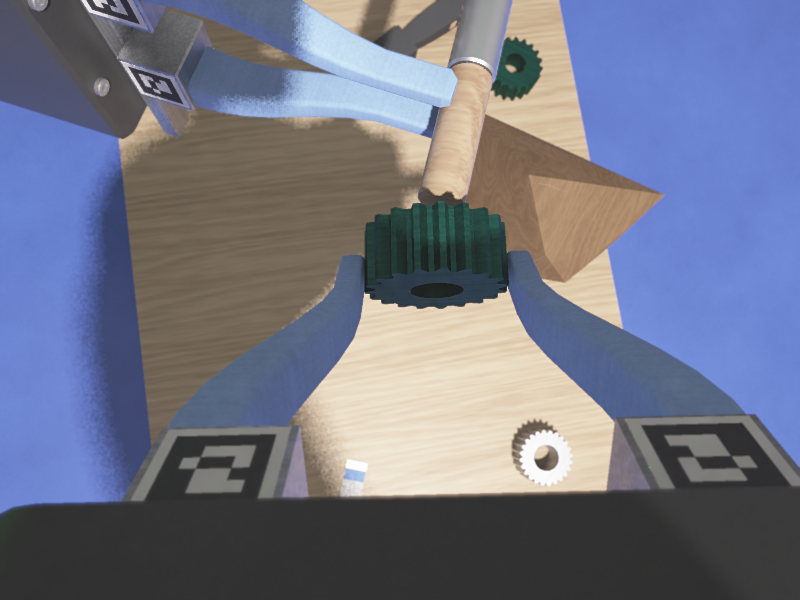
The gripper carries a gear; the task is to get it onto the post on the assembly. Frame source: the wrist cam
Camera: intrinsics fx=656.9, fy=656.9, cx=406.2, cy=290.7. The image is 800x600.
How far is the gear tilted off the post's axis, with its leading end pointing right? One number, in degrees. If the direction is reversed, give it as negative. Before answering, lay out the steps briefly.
Leading end at (434, 229)
10 mm back along its center line: (435, 271)
If it were straight, that would be at (424, 270)
The difference has a component of 11.1 px right
At about 4.46 px/mm, that's 11.1 / 4.46 = 2.5 mm
Its rear end leans asin(2.5 / 10) = 14° that way, so its leading end points left
=> -14
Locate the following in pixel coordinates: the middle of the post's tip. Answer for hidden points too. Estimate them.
(440, 204)
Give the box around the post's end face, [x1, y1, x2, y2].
[420, 195, 460, 214]
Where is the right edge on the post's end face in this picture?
(460, 209)
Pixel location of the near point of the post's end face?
(442, 196)
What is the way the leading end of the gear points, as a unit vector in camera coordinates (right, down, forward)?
[-0.02, -0.96, 0.28]
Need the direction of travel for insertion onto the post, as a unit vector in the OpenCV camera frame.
[0.23, -0.93, 0.28]
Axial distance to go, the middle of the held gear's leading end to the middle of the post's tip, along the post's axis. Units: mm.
6.9 mm
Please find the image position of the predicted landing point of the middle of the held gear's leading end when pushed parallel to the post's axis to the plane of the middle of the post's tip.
(440, 202)
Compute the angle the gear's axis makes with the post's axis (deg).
14°
